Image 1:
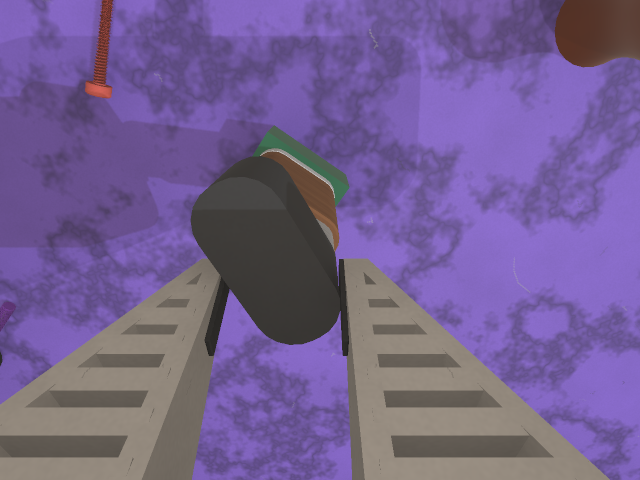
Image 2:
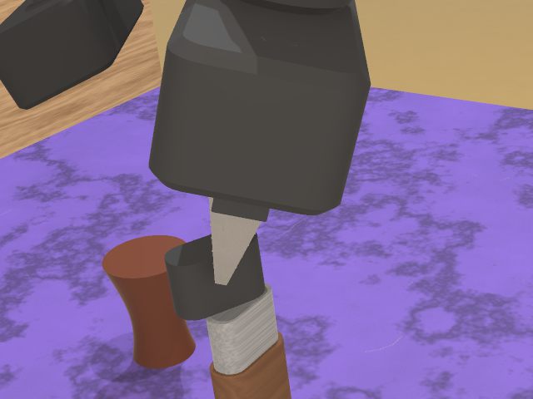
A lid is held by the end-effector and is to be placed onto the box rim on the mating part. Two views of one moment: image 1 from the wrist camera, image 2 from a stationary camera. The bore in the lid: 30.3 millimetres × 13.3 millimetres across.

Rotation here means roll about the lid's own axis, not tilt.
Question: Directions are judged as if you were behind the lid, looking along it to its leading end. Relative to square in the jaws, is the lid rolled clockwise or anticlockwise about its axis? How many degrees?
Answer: 29.8 degrees anticlockwise
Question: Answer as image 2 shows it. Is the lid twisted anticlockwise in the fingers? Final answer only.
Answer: yes
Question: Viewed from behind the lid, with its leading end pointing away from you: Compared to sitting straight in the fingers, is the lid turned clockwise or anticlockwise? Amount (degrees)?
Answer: 29.8 degrees anticlockwise
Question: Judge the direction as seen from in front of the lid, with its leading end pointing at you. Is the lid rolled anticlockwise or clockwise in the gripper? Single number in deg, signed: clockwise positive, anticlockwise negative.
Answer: 29.8
